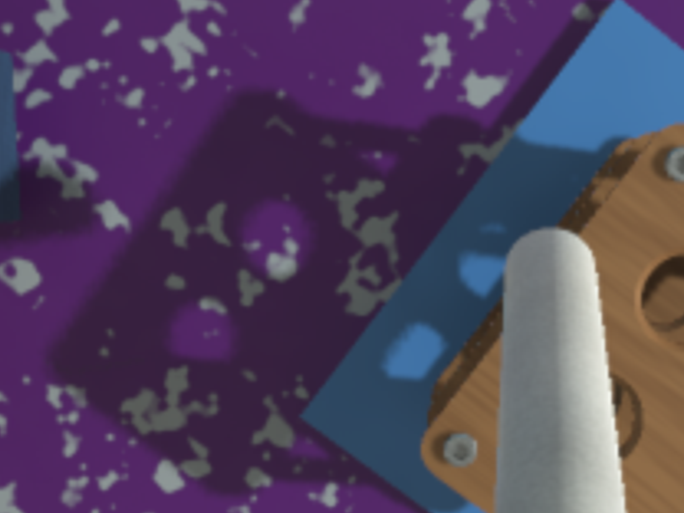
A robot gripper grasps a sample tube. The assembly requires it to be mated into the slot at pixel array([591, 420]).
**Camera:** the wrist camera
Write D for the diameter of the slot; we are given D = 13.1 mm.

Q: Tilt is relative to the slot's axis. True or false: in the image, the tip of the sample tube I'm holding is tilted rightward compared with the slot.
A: True
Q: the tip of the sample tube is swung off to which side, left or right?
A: right
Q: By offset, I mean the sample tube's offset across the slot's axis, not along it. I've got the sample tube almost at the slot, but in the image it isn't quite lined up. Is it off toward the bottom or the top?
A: top
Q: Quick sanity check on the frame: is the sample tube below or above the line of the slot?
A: Above
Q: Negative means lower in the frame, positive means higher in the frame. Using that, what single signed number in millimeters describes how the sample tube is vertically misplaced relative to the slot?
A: +23.0 mm
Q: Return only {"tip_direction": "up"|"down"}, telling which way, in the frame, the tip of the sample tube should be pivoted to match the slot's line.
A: {"tip_direction": "down"}
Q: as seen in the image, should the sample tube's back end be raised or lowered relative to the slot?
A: it should be raised.
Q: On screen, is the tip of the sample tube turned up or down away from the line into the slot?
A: up
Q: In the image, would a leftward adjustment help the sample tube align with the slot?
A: No
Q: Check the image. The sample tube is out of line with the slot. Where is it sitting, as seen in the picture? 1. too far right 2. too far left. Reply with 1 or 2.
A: 2
